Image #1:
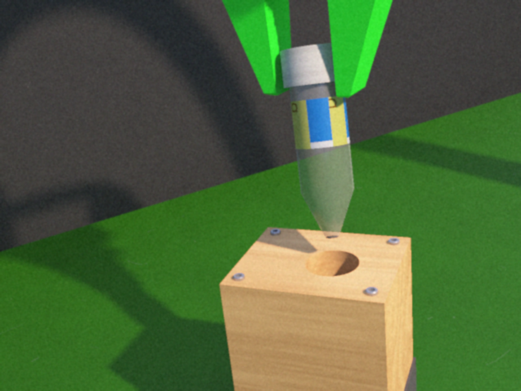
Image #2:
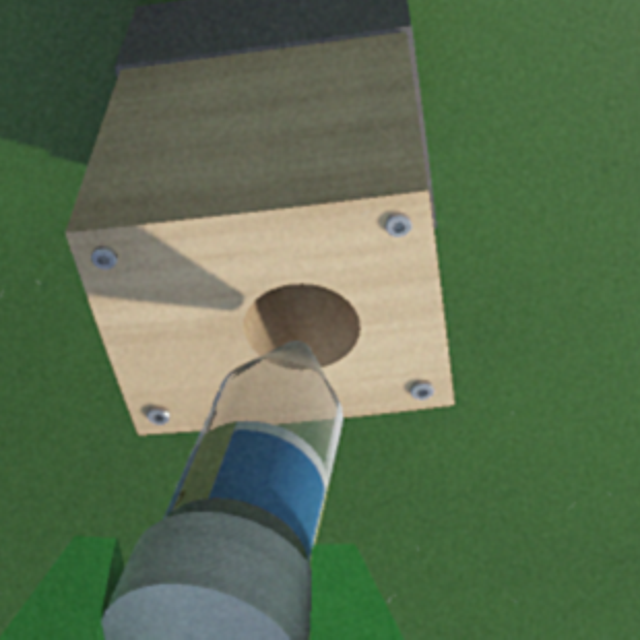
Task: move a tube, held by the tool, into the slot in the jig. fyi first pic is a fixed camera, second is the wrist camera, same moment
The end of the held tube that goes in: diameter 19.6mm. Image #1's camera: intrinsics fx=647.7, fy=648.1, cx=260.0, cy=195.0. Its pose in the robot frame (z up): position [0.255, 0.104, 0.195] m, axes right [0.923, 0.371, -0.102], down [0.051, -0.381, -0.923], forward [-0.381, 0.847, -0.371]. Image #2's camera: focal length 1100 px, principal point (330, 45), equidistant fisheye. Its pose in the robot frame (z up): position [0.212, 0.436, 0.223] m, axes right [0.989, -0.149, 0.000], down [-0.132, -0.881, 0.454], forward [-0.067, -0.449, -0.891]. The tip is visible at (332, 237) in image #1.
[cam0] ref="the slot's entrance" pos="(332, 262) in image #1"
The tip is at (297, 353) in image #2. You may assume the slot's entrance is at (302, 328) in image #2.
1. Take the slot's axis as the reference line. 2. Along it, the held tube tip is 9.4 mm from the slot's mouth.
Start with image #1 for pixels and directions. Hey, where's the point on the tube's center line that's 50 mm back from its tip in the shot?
(318, 102)
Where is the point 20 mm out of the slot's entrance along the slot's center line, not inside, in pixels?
(328, 214)
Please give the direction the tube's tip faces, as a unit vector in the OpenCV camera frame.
[0.12, 0.98, 0.14]
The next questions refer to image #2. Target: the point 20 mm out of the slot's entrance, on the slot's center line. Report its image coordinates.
(299, 410)
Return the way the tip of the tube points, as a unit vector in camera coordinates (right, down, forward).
[0.14, -0.27, 0.95]
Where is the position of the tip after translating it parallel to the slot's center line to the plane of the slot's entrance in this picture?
(298, 316)
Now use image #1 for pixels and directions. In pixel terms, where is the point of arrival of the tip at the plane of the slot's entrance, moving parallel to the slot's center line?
(333, 259)
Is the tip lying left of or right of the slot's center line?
Right
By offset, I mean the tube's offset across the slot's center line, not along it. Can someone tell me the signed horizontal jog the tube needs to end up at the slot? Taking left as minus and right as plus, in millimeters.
-0.8 mm
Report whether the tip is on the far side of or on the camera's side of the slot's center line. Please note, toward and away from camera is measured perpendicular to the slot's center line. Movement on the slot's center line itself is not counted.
Far side
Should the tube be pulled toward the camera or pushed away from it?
pulled
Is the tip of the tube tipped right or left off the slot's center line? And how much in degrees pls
Right, 2.0°
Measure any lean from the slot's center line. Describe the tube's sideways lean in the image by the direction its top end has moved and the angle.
Left, 2.0°
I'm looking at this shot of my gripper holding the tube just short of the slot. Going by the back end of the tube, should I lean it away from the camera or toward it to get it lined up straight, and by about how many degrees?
Toward the camera, 13.8°
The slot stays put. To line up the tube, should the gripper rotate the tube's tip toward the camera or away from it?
Rotate the tip 13.8° away from the camera.
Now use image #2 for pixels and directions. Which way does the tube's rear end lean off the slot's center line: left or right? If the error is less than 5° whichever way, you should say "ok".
Left
